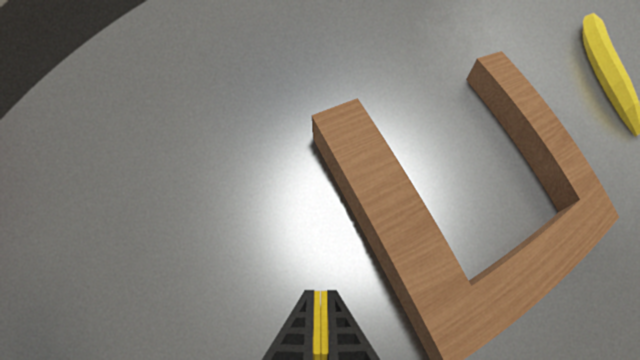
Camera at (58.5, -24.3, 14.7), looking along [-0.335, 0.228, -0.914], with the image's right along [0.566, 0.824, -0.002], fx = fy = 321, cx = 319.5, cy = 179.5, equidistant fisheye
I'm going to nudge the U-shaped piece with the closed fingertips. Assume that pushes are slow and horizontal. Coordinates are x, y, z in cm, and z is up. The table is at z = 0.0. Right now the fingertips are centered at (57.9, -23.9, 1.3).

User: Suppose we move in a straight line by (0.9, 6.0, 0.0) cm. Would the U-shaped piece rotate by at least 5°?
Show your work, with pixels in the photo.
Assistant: The push goes from (320, 295) to (442, 231).
In the photo, it goes mostly right.
The center of mass is at (499, 199).
The push's line passes through the center of mass.
Pushing right, through the center of mass, slides it with almost no turn.
Answer: No
